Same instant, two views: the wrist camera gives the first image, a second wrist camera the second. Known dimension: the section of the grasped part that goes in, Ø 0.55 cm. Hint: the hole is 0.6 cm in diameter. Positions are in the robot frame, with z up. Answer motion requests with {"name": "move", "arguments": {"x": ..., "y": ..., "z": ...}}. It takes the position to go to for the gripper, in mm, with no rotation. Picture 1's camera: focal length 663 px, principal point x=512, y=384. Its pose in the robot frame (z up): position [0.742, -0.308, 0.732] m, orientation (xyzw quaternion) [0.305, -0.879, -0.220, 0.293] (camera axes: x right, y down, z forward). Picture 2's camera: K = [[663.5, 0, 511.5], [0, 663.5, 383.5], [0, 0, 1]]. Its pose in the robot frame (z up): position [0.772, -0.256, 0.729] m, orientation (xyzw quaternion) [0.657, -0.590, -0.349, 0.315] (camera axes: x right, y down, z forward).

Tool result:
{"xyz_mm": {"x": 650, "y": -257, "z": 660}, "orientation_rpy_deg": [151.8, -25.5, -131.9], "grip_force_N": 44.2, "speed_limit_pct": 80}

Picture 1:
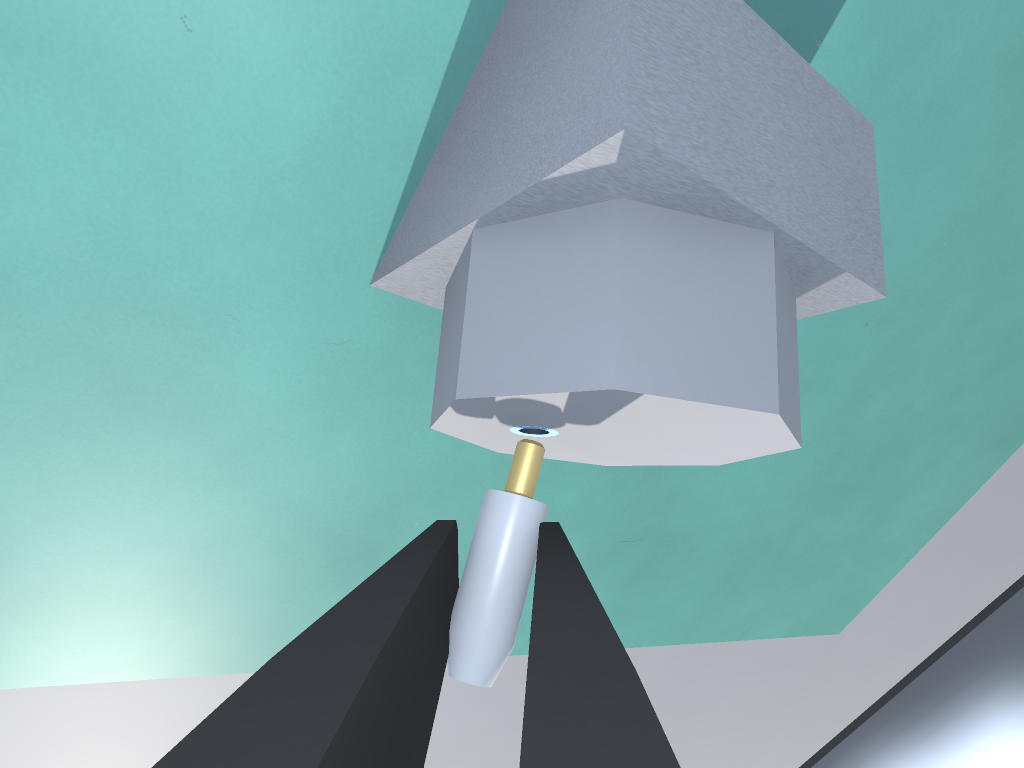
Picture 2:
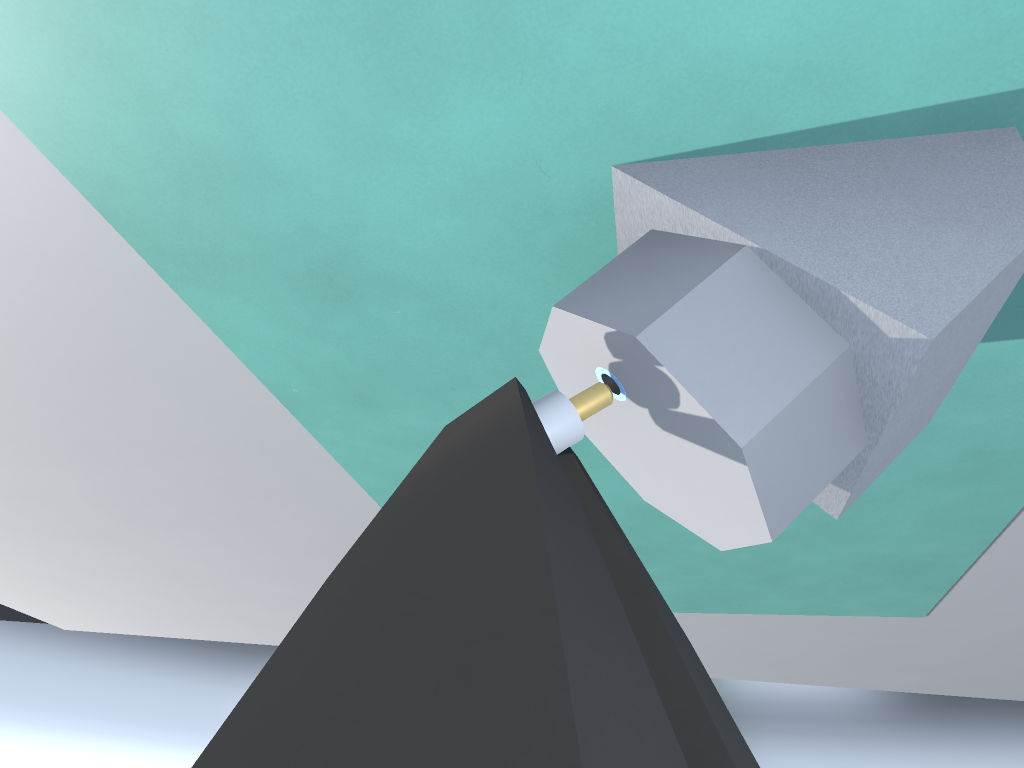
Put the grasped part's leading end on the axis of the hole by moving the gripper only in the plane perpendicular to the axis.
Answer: {"name": "move", "arguments": {"x": 648, "y": -256, "z": 659}}

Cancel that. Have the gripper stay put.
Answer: {"name": "move", "arguments": {"x": 650, "y": -257, "z": 660}}
